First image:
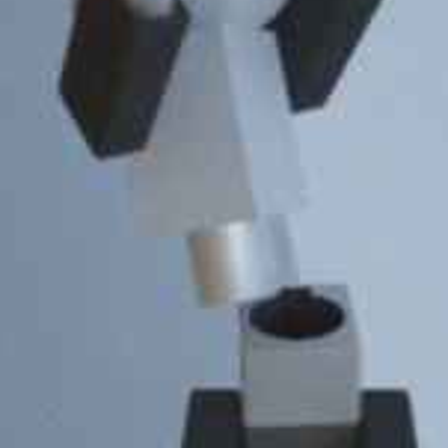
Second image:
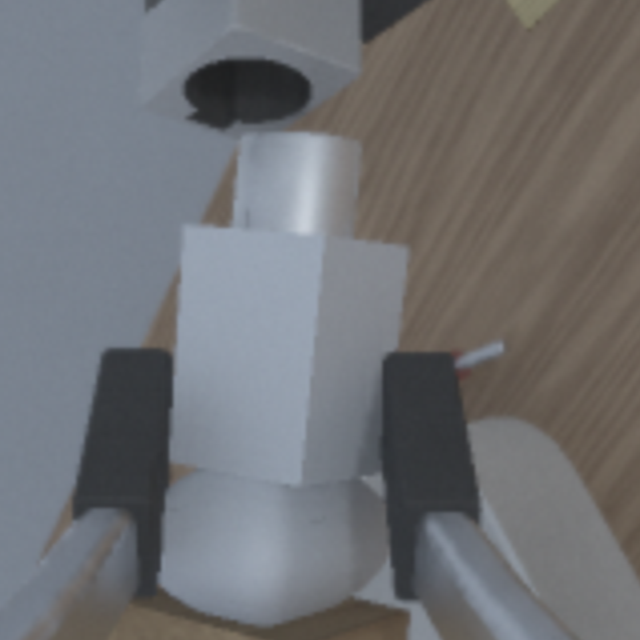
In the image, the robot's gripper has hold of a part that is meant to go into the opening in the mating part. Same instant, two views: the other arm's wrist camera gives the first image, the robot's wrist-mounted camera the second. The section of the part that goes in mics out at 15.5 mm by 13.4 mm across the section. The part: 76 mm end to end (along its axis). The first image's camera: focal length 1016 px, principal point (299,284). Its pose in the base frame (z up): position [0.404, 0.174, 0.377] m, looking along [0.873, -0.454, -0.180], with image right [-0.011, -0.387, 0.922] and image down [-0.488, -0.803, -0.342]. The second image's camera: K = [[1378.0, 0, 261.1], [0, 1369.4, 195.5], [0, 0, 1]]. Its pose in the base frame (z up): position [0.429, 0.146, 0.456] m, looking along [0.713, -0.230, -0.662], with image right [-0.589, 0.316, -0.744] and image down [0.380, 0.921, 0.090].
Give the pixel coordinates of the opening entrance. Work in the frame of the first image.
(297,315)
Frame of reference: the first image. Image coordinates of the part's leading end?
(239,298)
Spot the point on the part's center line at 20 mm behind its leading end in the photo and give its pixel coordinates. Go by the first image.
(217,173)
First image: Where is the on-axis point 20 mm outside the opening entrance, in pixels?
(296,200)
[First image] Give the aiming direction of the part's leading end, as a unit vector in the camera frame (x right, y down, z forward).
[0.17, 0.98, 0.10]
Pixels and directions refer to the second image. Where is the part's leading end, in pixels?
(307,138)
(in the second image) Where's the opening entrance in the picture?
(247,91)
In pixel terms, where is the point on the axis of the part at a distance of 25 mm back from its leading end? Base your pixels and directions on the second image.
(289,340)
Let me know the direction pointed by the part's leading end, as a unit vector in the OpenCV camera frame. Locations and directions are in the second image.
[0.09, -0.99, 0.05]
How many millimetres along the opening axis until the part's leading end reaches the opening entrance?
3.3 mm
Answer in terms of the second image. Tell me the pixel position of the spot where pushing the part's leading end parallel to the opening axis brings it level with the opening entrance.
(307,114)
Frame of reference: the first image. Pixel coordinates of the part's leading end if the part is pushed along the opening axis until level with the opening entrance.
(240,316)
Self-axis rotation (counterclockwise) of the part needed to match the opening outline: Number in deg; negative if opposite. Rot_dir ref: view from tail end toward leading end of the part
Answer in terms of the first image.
25
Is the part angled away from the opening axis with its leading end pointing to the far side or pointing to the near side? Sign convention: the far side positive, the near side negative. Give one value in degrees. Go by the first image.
-22
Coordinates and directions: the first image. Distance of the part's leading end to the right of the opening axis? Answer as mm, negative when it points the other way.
-9.1
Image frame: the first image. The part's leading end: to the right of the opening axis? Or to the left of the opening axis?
left
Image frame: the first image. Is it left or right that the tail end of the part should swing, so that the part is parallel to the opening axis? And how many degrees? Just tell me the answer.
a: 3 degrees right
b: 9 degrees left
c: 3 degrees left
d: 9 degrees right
d
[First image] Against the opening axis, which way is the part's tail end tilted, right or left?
left
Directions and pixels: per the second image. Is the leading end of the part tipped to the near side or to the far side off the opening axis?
near side
